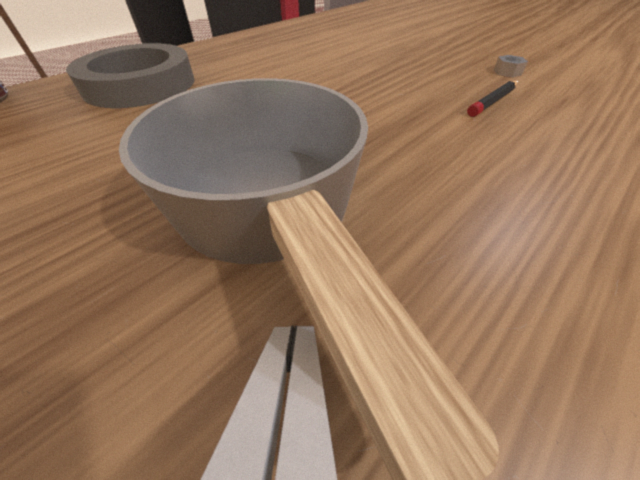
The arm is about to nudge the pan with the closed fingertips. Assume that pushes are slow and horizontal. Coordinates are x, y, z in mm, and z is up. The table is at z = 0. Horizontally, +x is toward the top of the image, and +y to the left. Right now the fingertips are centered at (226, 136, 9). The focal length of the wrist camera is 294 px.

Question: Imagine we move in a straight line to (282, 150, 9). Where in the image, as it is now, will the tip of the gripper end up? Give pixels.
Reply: (272, 231)

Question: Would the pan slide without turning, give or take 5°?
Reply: Yes.

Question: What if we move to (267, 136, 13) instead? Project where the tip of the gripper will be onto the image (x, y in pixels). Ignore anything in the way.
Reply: (298, 246)
